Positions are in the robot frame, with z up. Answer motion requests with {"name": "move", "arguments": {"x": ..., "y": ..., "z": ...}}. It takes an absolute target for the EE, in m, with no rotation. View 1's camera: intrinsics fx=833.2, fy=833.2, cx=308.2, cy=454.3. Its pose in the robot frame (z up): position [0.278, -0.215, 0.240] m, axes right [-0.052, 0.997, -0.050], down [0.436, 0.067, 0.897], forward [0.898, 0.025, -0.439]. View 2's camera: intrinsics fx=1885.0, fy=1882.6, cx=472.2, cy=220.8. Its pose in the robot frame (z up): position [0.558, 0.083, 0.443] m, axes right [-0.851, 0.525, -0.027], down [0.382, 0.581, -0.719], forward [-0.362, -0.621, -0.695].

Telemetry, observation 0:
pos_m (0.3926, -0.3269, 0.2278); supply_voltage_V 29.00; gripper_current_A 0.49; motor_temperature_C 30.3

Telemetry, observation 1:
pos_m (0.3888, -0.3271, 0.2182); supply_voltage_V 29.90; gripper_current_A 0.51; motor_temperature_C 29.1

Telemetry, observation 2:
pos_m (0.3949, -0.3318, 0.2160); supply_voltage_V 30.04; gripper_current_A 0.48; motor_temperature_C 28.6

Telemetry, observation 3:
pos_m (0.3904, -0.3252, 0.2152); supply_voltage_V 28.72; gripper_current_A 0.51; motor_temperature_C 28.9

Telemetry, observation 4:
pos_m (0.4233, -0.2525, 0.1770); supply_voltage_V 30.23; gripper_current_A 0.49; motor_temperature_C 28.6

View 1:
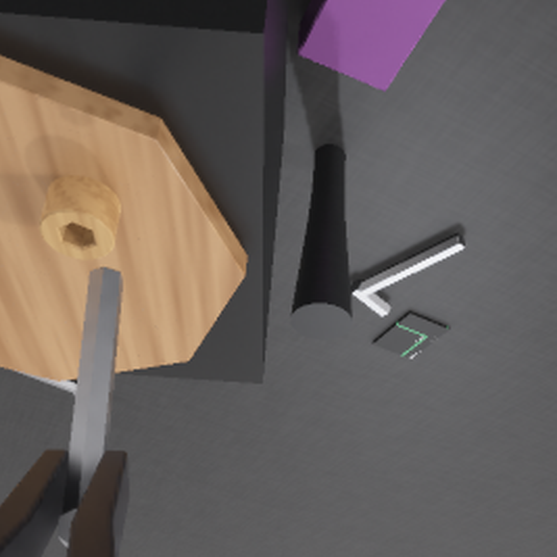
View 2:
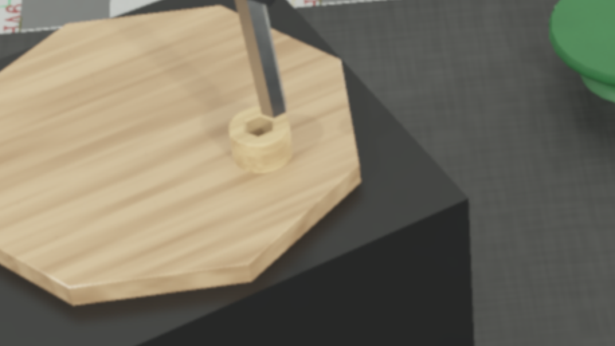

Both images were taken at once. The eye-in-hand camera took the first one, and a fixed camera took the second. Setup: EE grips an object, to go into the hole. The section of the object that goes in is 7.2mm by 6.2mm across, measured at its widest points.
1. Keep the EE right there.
{"name": "move", "arguments": {"x": 0.4233, "y": -0.2525, "z": 0.1770}}

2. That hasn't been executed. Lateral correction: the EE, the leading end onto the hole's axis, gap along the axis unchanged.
{"name": "move", "arguments": {"x": 0.4248, "y": -0.2607, "z": 0.1770}}

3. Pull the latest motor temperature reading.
28.6 C
